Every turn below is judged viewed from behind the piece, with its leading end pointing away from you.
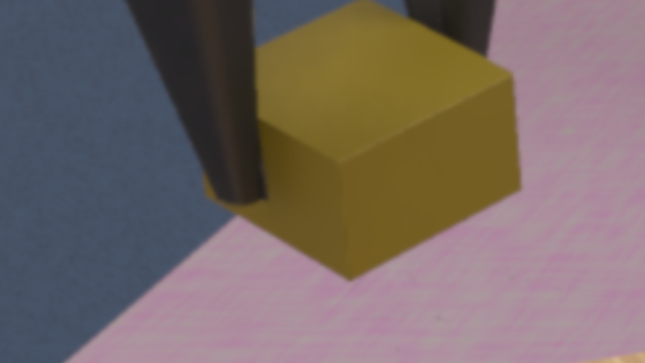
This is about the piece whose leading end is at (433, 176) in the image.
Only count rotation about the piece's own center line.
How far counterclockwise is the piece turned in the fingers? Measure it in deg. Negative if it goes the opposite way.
-9
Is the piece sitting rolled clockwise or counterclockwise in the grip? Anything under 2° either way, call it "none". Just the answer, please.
Clockwise
